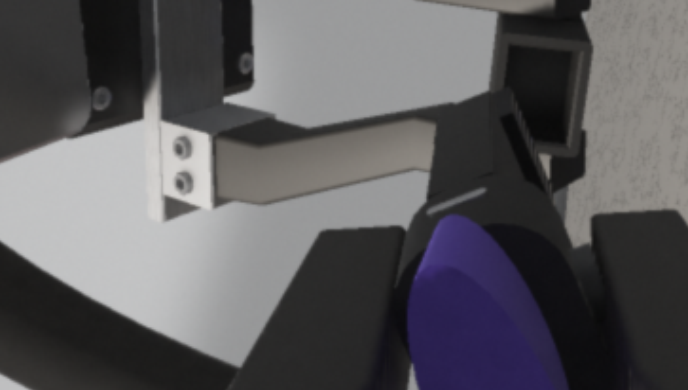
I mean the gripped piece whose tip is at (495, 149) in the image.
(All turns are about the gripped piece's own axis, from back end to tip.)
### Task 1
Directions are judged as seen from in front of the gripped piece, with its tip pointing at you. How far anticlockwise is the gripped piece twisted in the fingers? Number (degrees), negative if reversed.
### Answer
-18
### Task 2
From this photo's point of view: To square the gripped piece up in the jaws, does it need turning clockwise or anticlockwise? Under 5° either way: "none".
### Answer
Clockwise
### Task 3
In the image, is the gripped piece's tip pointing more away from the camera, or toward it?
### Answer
Away
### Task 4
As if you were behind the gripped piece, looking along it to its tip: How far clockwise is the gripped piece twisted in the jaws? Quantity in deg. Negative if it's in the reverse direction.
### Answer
-18
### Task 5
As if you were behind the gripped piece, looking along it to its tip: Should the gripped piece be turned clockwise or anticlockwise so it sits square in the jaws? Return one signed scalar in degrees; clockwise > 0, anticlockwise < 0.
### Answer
18
